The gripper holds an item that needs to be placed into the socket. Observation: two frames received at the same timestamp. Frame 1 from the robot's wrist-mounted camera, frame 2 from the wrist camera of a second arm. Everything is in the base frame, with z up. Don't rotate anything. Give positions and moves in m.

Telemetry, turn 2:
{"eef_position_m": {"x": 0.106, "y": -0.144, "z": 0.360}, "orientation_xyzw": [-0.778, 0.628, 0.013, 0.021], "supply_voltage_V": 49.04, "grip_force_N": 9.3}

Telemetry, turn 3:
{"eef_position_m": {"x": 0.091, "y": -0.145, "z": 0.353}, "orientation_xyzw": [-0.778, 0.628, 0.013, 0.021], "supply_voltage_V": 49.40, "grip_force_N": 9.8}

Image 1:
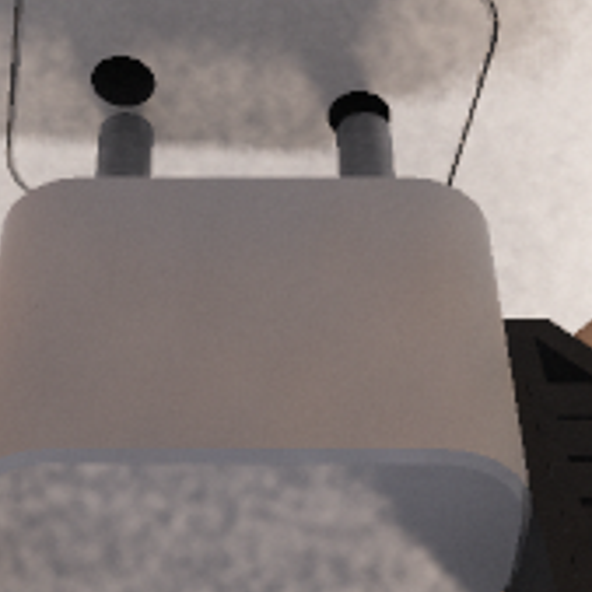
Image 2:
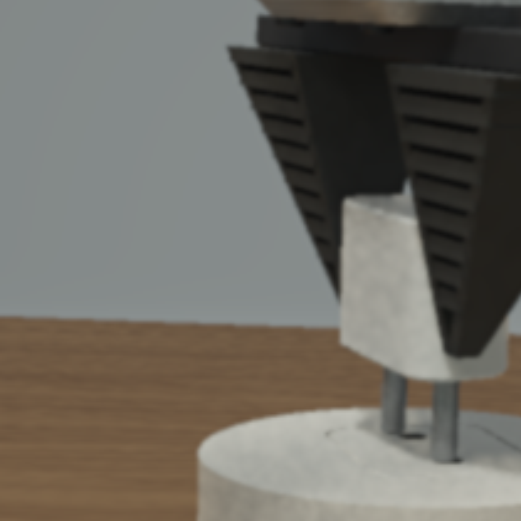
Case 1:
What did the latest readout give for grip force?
9.8 N
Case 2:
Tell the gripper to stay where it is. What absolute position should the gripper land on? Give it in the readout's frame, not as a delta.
{"x": 0.091, "y": -0.145, "z": 0.353}
